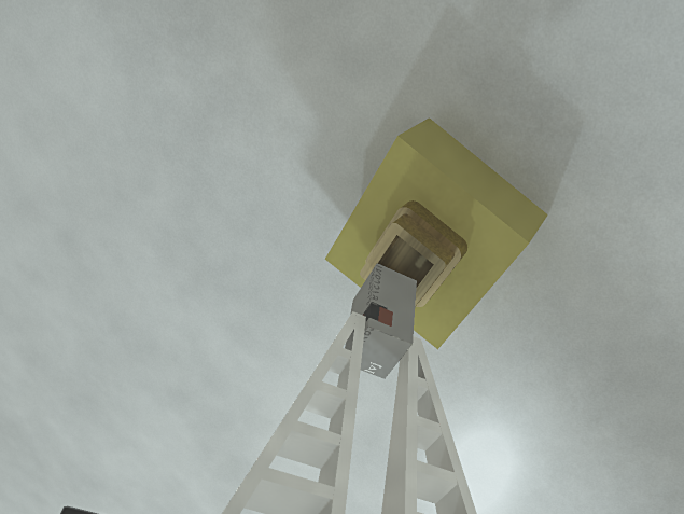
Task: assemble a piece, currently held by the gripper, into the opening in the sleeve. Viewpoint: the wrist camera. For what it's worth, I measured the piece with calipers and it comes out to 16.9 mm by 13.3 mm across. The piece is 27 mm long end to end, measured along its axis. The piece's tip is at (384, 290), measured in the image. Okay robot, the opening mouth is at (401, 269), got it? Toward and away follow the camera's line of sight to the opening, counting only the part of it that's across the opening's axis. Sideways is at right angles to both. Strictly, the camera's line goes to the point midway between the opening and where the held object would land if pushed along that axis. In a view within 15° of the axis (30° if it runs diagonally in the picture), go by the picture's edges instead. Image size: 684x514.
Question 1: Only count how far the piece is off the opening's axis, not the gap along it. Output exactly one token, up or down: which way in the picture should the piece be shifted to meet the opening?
up

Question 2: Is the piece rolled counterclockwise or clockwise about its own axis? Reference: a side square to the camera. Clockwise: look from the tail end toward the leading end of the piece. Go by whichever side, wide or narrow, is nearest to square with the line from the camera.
clockwise

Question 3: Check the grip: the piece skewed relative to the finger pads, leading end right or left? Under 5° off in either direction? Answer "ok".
ok

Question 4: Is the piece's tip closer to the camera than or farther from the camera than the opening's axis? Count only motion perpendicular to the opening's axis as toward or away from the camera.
farther

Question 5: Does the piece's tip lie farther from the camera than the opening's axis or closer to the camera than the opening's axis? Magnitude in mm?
farther, 6.6 mm

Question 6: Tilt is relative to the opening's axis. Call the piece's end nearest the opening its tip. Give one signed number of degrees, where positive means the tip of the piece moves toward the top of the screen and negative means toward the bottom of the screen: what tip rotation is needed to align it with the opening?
-24

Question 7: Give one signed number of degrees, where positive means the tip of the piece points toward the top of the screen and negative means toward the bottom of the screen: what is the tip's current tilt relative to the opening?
24

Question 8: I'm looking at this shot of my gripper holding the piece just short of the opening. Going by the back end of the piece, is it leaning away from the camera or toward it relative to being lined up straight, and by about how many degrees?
Toward the camera, 3°
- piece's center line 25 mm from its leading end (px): (377, 349)
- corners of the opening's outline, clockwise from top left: (396, 234), (433, 264), (405, 302), (370, 274)
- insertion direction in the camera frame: [0.35, -0.48, 0.80]
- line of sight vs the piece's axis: 41°
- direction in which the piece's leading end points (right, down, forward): [0.00, -0.70, 0.72]
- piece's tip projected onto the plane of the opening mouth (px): (390, 283)
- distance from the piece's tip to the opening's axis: 6.6 mm
